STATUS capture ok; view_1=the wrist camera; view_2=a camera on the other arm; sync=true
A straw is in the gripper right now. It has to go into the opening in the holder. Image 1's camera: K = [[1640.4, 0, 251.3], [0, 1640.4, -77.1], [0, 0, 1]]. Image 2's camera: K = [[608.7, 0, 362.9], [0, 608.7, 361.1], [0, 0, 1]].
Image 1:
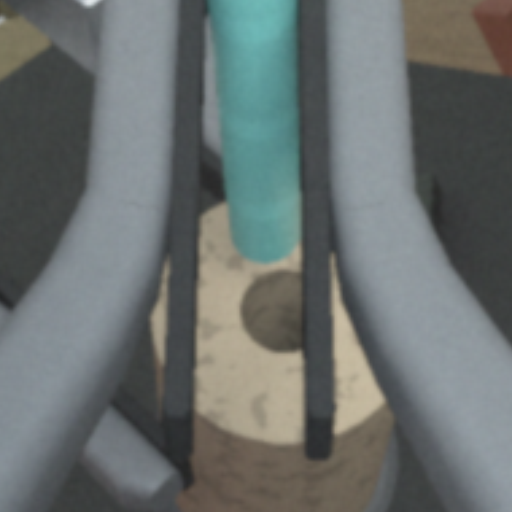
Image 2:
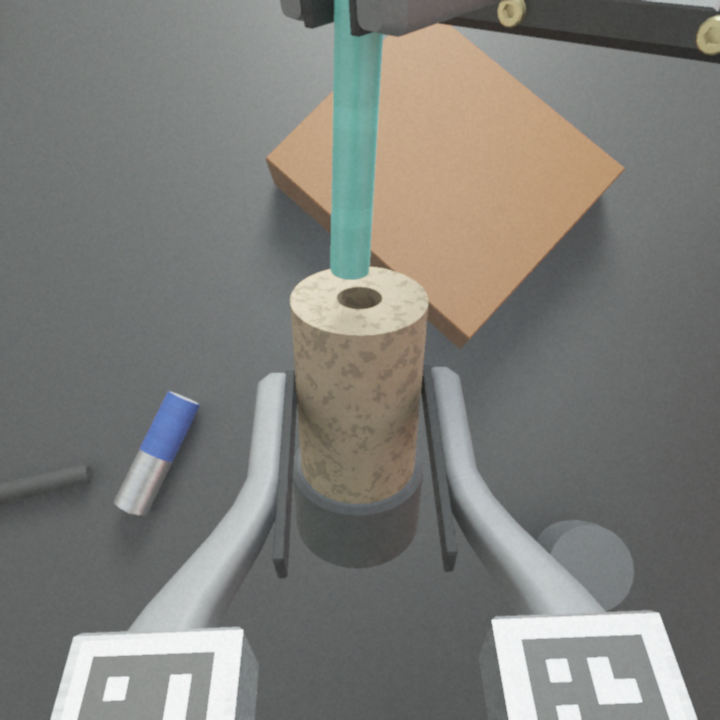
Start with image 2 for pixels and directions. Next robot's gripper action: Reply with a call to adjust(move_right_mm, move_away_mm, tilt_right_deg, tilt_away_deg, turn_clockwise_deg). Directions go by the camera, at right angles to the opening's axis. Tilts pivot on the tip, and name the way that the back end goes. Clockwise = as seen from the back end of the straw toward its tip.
adjust(1.3, 3.5, -2, 2, 0)
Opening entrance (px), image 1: (284, 310)
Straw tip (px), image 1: (265, 230)
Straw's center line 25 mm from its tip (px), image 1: (254, 43)
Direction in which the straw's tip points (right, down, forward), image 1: [0.03, 0.58, 0.82]
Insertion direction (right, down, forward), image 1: [-0.02, 0.58, 0.82]
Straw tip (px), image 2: (349, 270)
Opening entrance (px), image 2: (359, 297)
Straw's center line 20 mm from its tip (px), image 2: (356, 104)
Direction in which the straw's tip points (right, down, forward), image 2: [-0.05, 0.79, 0.61]
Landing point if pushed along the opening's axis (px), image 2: (349, 310)
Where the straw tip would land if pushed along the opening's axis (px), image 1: (263, 265)
